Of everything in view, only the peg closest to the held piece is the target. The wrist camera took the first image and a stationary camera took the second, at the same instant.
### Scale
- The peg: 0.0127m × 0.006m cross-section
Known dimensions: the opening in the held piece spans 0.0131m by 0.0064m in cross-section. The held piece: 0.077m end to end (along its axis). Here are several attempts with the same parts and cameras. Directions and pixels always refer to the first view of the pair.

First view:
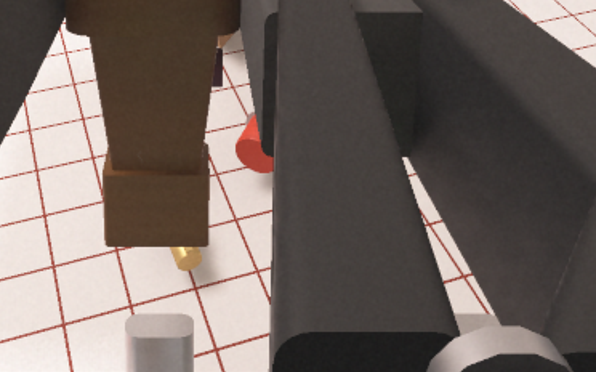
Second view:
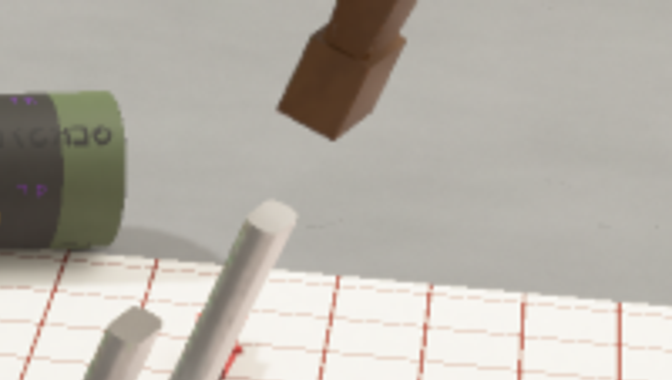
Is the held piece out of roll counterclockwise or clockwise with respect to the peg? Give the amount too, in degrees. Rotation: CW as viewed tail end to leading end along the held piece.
0.0 degrees
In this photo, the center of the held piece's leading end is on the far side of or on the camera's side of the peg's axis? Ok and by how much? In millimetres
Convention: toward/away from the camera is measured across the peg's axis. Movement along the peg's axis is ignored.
0.0 mm
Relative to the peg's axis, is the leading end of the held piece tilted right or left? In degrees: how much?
0.0 degrees
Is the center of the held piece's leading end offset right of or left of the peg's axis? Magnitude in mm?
0.0 mm

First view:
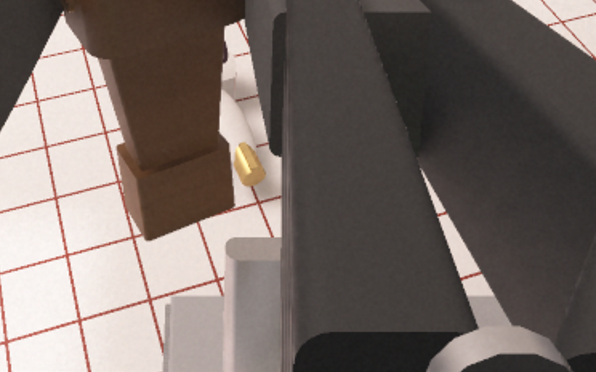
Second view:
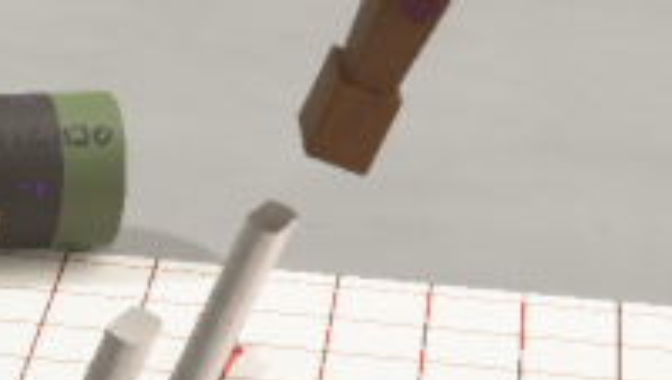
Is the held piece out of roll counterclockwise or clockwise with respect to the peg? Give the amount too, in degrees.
Counterclockwise, 24.8 degrees
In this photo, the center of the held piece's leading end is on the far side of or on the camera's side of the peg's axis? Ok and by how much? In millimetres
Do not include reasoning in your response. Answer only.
0.0 mm
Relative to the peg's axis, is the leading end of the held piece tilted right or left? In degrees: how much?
Right, 5.4 degrees
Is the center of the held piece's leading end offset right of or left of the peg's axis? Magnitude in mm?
Left, 14.8 mm
